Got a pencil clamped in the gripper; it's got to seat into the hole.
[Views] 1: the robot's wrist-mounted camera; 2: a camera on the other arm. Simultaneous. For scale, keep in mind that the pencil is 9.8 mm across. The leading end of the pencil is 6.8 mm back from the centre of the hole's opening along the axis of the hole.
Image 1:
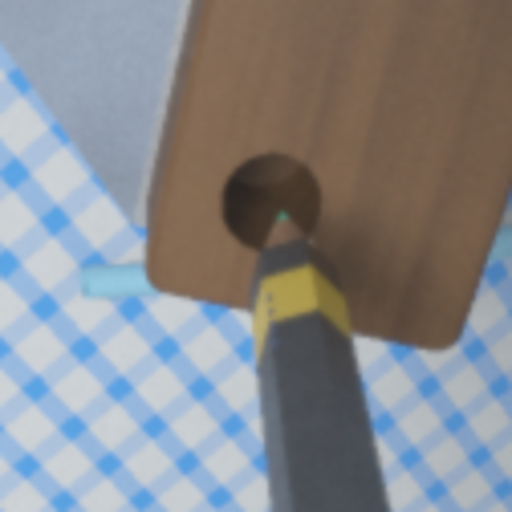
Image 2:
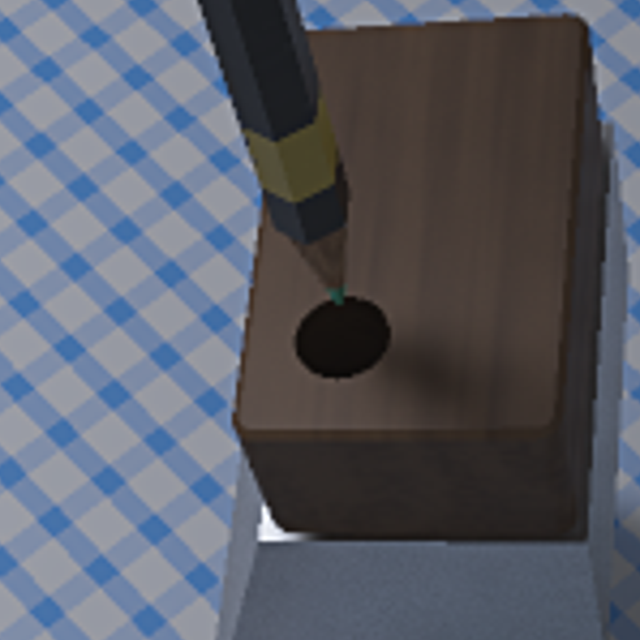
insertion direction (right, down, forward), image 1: [0.00, -0.56, 0.83]
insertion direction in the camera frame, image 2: [0.28, 0.44, 0.85]
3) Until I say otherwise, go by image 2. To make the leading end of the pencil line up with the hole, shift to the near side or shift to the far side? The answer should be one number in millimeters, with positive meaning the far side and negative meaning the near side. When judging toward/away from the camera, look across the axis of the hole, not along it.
-1
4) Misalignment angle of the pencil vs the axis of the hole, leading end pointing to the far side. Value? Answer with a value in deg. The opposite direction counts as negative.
0
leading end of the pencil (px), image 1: [282, 217]
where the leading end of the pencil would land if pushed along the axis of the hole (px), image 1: [279, 198]
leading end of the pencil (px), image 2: [340, 302]
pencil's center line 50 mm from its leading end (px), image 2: [261, 44]
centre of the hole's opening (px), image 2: [342, 337]
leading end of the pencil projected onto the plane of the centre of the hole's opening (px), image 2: [349, 331]
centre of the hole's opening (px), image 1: [271, 203]
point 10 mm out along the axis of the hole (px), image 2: [328, 294]
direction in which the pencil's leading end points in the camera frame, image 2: [0.28, 0.44, 0.85]
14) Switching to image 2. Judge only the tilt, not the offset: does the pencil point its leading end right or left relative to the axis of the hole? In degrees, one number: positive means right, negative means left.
0
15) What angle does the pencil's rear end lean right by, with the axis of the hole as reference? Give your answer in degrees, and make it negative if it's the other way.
0
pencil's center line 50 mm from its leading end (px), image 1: [311, 400]
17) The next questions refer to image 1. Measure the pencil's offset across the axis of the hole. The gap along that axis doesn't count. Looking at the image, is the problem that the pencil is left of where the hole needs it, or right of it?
It's right of it.
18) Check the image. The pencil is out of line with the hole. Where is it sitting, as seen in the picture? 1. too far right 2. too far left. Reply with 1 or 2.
1
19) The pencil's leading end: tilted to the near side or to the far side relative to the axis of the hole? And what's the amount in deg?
0°
